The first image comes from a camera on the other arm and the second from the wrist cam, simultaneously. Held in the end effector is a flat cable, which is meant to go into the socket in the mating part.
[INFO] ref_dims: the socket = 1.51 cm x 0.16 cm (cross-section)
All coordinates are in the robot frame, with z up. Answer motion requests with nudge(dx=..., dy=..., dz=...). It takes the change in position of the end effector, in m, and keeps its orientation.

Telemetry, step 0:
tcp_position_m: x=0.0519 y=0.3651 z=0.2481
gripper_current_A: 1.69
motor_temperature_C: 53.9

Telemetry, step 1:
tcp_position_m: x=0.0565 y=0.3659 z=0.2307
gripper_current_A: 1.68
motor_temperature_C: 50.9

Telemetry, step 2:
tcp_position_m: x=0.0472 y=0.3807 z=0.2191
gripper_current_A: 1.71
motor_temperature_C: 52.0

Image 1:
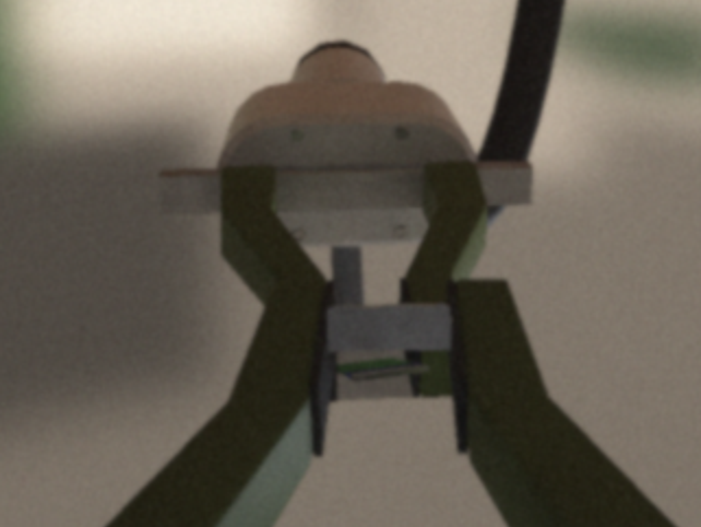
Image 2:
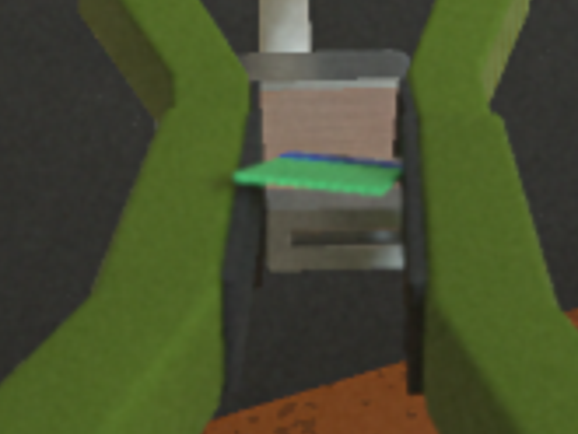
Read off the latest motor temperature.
52.0 C
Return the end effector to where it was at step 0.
nudge(dx=0.0047, dy=-0.0156, dz=0.0290)
